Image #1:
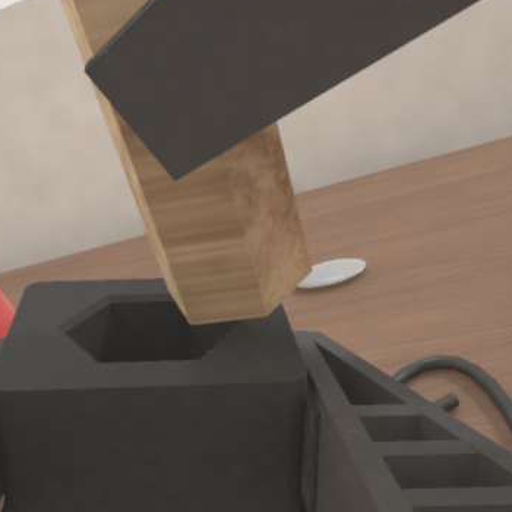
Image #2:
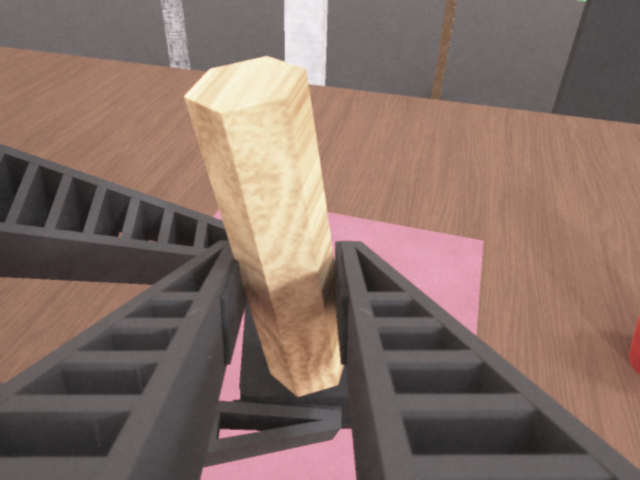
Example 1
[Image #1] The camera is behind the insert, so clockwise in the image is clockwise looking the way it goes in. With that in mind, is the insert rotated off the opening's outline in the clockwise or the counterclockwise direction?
It's rotated off in the clockwise direction.
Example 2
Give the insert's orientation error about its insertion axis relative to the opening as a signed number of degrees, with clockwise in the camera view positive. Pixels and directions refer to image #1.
15°
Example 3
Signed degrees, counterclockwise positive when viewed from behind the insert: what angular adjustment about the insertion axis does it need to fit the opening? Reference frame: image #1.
+15
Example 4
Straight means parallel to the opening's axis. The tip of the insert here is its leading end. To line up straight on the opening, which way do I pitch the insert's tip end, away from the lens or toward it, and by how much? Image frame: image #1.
Toward the lens, 11°
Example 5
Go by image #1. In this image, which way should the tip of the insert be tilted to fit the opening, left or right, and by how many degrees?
Left, 16 degrees
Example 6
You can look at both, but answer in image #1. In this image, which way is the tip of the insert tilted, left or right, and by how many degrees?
Right, 16 degrees
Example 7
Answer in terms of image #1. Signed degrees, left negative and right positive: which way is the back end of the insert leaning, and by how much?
-16°
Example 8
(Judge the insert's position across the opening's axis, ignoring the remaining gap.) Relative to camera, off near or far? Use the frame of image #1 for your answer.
Far
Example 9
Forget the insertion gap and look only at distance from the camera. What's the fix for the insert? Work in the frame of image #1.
Move it toward the camera.
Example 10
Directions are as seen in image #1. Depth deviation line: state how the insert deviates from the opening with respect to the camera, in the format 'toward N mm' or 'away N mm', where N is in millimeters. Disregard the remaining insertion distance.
away 0.7 mm
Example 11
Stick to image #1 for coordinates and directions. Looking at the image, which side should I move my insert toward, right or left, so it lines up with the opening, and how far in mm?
Left, 11.0 mm
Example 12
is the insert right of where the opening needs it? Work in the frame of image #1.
yes
